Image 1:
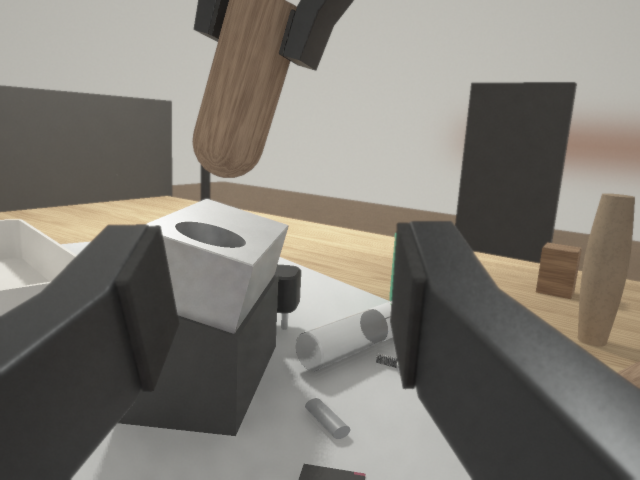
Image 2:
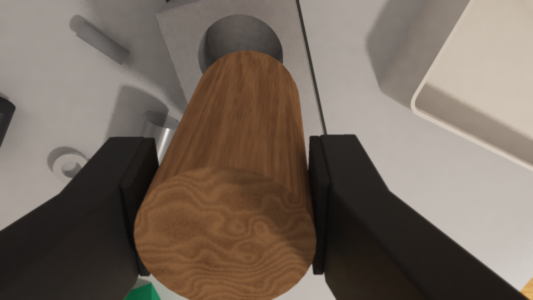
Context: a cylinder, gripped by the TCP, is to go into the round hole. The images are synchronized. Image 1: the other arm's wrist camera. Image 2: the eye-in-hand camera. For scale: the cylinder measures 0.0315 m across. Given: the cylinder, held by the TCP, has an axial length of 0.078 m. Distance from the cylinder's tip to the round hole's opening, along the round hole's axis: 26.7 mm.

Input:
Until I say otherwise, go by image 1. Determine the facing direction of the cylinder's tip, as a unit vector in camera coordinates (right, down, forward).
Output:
[-0.32, 0.92, 0.22]

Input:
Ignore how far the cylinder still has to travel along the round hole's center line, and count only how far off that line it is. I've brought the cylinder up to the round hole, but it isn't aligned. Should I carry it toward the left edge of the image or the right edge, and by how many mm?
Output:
The right edge, 3.2 mm

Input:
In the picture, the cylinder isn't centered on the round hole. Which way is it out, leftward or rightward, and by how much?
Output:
Leftward, 3.2 mm

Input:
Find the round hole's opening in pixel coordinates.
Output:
(211,234)

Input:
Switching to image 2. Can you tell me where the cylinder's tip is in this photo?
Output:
(250,86)

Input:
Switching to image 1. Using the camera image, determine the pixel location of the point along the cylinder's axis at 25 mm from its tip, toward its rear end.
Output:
(234,122)

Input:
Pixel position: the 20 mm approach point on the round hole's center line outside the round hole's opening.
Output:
(221,193)

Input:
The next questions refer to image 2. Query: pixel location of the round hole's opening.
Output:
(240,58)

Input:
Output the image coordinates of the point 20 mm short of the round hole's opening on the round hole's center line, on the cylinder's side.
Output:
(237,74)

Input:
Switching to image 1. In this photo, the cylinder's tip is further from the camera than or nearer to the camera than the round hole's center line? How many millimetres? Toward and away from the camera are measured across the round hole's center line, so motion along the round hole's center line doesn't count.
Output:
3.8 mm further

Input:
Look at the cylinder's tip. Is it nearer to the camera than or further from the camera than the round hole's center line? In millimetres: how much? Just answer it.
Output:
3.8 mm further

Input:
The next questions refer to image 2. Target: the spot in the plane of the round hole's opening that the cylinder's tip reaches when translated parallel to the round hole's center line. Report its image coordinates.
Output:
(252,62)

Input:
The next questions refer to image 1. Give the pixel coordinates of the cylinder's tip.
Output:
(218,175)

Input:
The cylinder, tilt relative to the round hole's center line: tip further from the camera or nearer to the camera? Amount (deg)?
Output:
0.3° nearer

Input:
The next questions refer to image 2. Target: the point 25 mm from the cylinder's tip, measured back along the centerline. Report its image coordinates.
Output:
(245,117)

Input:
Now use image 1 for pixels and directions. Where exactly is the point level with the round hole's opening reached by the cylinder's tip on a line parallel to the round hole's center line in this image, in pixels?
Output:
(204,230)

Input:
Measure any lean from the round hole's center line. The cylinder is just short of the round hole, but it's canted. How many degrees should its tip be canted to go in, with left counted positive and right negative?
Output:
-1.6°

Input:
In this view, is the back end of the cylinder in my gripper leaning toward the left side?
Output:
No

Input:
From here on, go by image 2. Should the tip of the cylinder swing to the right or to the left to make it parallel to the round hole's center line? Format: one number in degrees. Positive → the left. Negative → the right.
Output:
1.1

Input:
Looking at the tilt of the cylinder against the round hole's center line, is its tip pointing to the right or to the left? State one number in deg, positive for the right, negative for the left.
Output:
1.1
